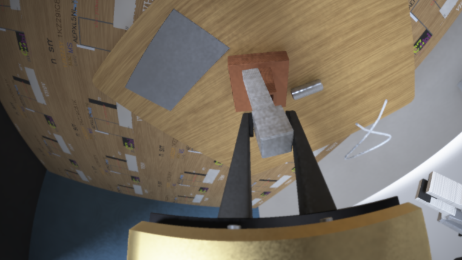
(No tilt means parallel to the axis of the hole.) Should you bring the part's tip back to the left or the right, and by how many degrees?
The right, 8°
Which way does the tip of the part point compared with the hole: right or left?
Left
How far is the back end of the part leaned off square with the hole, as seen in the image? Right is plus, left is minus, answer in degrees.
8°
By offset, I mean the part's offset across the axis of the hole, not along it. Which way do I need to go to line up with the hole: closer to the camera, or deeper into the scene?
Deeper into the scene.
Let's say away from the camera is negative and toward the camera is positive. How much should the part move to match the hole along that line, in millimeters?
-40 mm
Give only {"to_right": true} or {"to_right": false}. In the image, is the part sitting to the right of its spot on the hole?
{"to_right": false}
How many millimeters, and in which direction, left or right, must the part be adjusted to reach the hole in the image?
10 mm, right
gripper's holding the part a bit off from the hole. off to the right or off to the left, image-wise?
to the left
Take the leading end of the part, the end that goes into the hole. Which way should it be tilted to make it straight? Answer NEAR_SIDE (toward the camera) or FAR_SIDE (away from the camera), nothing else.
NEAR_SIDE
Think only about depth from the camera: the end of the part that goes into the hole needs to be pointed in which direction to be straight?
Toward the camera
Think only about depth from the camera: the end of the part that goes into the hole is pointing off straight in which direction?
Away from the camera
